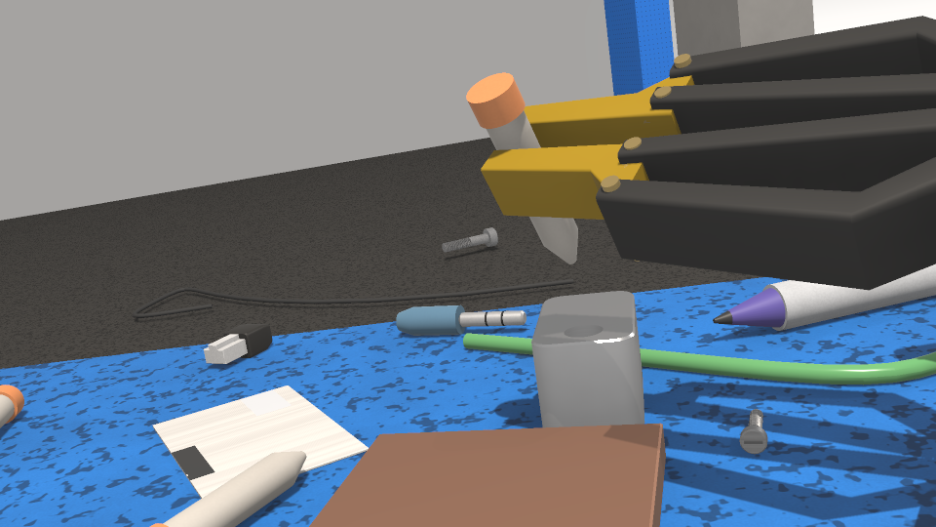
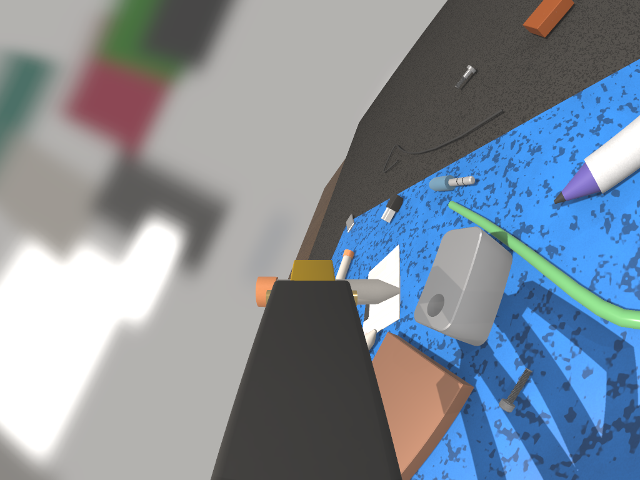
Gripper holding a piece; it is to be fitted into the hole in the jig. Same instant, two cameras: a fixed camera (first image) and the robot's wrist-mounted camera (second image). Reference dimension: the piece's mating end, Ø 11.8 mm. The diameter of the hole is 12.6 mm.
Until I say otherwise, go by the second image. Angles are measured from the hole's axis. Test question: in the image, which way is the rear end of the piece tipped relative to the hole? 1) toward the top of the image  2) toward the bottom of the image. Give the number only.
2
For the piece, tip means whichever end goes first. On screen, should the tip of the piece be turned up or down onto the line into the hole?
down
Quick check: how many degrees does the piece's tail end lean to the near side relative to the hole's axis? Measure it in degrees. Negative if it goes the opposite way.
-10
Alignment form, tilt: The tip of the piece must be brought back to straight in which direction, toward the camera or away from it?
The tip must be brought back 10° away from the camera.
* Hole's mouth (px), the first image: (583, 330)
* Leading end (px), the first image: (572, 261)
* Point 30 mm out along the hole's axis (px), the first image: (572, 239)
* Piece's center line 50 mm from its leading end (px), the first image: (511, 133)
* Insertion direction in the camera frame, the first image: [0.14, 0.97, 0.21]
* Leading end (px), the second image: (399, 290)
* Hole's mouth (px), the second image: (435, 305)
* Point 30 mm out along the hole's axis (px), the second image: (390, 282)
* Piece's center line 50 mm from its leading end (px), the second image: (292, 292)
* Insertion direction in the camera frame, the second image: [0.88, 0.44, 0.18]
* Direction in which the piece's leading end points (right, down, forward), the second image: [1.00, 0.00, 0.00]
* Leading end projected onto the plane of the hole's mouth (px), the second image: (433, 307)
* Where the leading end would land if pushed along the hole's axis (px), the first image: (580, 332)
